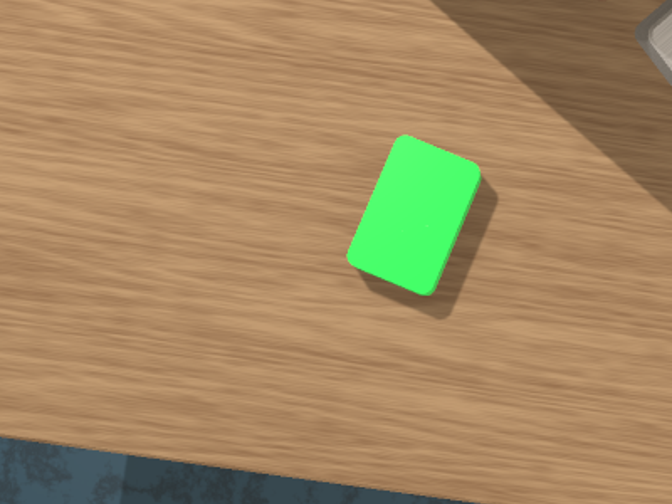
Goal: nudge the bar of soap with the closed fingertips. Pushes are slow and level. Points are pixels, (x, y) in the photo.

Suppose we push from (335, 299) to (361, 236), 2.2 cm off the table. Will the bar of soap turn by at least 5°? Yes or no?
Yes

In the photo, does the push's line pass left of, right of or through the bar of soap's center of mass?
Left of it

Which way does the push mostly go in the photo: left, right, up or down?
up
